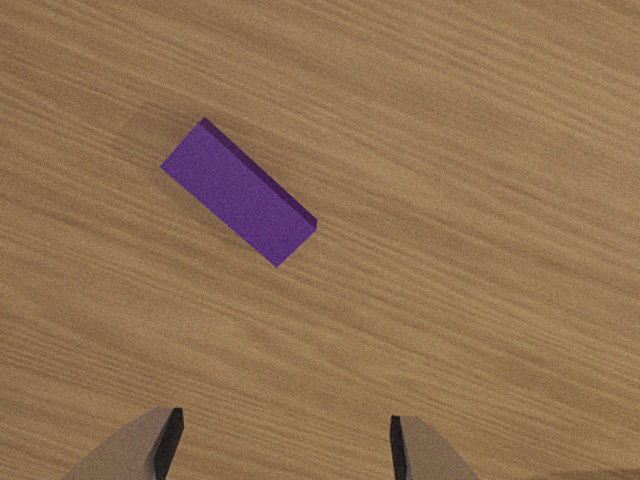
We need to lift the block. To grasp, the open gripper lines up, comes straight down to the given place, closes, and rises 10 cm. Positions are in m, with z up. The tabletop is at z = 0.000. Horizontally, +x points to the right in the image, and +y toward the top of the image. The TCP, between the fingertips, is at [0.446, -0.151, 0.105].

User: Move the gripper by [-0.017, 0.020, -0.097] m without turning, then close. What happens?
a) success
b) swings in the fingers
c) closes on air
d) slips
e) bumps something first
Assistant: a

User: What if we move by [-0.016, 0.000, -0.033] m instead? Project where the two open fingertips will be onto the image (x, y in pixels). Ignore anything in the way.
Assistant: [160, 346] and [330, 352]

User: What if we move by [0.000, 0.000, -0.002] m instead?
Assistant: [186, 411] and [389, 418]

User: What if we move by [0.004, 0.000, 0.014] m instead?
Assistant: [183, 458] and [411, 467]

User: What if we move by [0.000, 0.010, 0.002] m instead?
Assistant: [177, 392] and [392, 399]

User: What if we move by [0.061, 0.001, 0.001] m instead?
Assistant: [418, 421] and [631, 428]

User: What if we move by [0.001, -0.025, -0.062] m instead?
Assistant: [235, 357] and [375, 362]

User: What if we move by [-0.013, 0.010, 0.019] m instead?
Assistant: [97, 439] and [338, 447]
